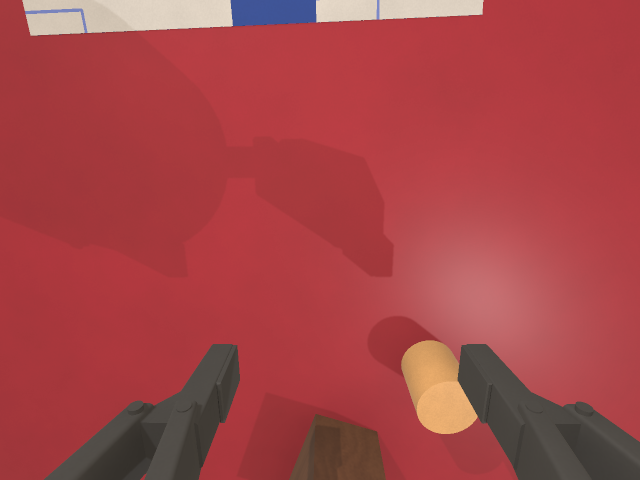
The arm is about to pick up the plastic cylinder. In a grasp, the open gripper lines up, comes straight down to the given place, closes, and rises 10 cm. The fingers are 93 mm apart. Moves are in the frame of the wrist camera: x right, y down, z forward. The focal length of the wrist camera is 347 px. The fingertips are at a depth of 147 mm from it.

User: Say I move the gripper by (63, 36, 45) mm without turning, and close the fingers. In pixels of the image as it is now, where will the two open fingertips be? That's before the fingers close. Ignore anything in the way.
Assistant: (371, 398) and (540, 399)

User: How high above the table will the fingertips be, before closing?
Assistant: 19 mm

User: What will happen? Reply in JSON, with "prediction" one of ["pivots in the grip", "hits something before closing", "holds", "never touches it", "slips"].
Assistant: {"prediction": "holds"}

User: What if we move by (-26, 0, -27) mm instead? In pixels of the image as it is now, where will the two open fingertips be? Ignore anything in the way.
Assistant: (146, 389) and (414, 389)

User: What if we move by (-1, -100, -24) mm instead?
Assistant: (221, 103) and (485, 101)

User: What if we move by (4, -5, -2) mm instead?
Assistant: (248, 351) and (471, 351)
